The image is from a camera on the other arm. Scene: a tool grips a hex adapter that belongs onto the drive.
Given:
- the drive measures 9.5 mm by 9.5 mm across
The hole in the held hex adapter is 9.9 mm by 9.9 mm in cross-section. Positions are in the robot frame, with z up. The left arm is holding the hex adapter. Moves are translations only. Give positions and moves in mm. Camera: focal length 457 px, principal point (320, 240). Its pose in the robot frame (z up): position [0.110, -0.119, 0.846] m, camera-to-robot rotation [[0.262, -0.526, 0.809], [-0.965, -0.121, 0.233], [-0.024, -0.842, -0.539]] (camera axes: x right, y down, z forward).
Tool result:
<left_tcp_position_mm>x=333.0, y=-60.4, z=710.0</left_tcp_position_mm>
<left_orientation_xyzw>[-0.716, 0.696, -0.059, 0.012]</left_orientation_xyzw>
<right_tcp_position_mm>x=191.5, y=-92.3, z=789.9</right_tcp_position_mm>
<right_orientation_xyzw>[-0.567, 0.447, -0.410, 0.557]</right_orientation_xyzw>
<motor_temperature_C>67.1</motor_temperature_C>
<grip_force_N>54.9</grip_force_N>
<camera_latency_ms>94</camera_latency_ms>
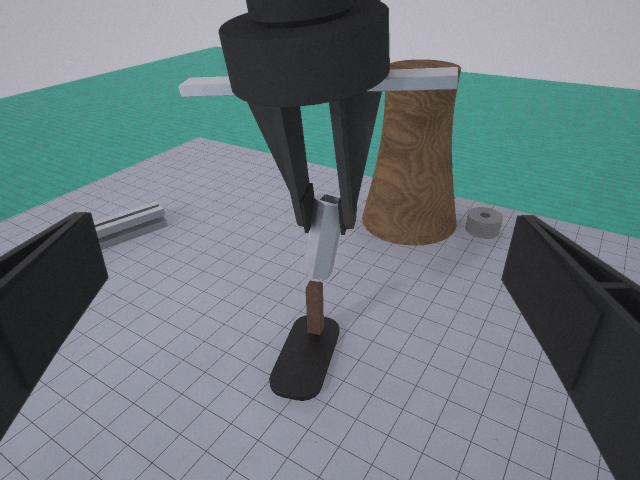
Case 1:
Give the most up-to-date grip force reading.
54.9 N
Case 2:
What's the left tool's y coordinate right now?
-60.4 mm
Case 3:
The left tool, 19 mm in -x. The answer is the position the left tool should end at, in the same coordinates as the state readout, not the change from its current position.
x=314.0, y=-60.4, z=710.0
